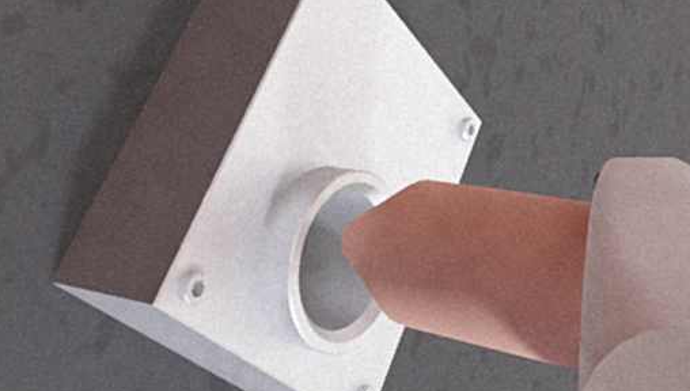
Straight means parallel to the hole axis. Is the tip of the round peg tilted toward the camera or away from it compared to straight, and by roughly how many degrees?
Away from the camera, 6°
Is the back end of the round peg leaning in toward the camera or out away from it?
toward
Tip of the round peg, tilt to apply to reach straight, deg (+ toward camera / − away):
6°
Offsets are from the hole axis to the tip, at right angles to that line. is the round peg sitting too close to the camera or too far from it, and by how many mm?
too close to the camera, 4.5 mm
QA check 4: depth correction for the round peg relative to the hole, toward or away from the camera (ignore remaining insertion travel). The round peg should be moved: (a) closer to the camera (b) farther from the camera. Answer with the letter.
b
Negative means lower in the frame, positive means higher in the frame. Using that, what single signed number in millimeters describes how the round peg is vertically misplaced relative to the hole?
+4.3 mm
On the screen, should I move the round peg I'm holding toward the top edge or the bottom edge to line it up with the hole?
bottom
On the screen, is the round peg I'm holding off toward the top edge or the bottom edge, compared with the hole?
top
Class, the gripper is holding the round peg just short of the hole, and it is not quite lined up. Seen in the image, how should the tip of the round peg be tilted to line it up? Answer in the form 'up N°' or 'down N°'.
down 2°
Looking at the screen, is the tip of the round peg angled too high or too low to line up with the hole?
Too high
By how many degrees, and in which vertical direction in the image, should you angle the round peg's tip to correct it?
2° down
